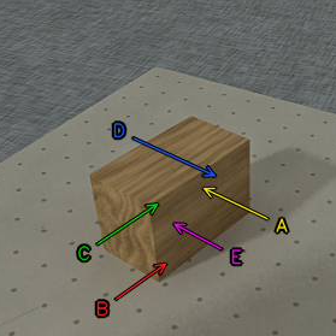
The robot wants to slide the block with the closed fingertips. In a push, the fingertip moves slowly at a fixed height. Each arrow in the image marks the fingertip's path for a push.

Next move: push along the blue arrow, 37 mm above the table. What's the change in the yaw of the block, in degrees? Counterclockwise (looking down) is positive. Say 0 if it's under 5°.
-38
